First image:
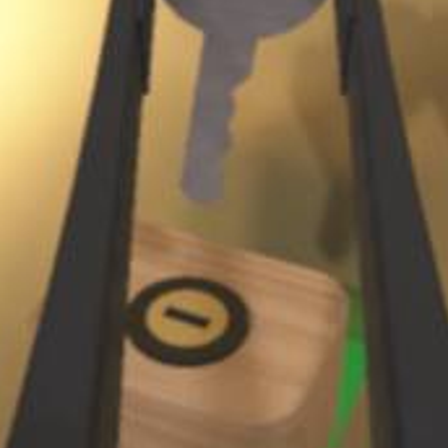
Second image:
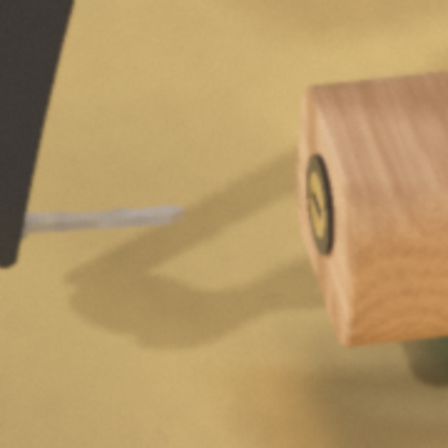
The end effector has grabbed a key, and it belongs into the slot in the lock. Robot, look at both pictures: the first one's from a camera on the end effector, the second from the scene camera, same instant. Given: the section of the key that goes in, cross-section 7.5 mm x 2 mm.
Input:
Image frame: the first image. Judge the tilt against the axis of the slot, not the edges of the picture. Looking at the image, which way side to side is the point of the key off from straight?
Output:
Left
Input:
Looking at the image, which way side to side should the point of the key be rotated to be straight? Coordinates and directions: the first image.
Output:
Right
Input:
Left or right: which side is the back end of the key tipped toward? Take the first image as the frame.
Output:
Right
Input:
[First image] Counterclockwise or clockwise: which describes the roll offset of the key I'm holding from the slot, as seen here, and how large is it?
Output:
Counterclockwise, 23°.
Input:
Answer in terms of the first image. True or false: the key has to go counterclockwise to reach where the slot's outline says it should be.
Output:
False.
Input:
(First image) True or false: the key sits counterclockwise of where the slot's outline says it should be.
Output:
True.
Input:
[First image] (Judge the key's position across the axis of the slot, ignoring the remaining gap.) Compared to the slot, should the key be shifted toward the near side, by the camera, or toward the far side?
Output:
Toward the far side, 1 mm.
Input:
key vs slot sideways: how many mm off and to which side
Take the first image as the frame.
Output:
2 mm, right
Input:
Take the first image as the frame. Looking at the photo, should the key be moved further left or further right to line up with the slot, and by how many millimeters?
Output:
Further left, 2 mm
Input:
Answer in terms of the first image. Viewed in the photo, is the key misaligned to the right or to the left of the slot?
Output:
Right
